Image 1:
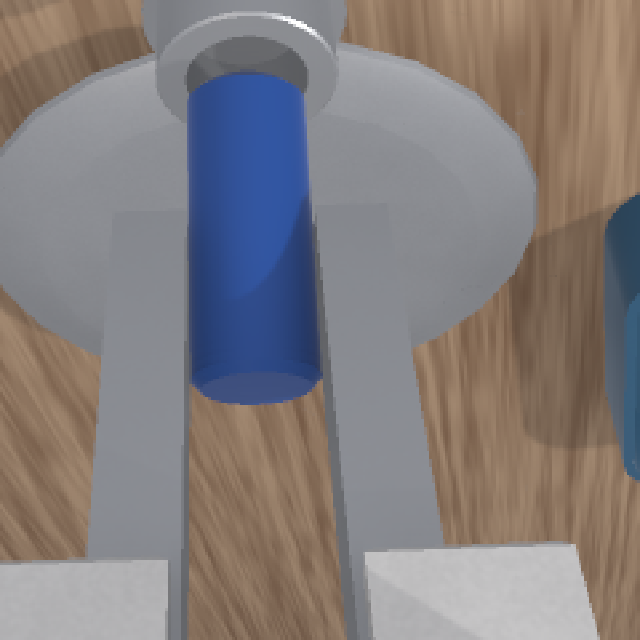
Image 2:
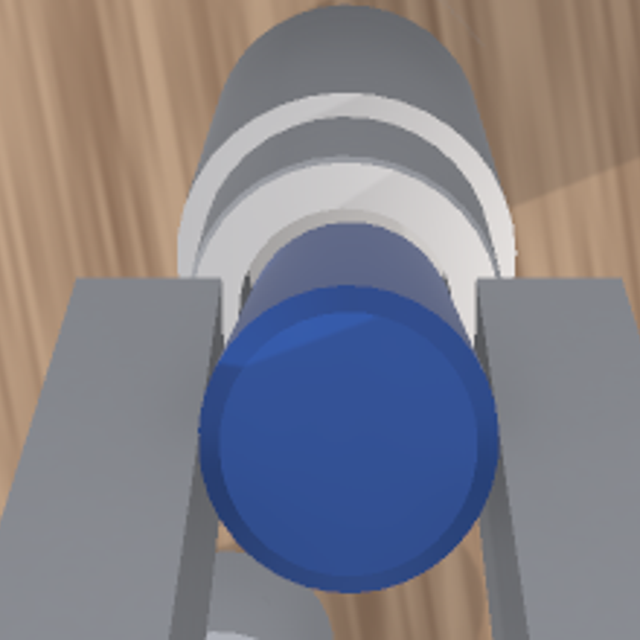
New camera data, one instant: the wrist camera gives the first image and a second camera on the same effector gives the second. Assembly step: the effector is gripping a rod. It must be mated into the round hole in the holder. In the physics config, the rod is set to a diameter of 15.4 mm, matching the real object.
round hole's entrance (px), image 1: [247, 80]
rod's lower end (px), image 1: [245, 96]
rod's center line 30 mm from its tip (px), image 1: [253, 315]
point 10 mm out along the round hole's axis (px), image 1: [249, 137]
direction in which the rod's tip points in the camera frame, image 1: [-0.04, -0.89, 0.46]
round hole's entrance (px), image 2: [345, 311]
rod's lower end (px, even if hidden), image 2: [349, 325]
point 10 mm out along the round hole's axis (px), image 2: [345, 365]
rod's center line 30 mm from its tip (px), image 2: [348, 407]
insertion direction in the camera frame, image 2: [0.00, -0.15, 0.99]
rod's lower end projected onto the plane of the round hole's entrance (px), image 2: [350, 311]
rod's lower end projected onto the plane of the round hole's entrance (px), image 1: [244, 80]

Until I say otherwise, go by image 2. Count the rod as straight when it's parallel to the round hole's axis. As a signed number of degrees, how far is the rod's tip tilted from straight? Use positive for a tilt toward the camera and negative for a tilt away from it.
-13.4°

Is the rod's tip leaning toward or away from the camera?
It's leaning away from the camera.

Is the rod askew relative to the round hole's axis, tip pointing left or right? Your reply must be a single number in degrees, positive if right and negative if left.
0.1
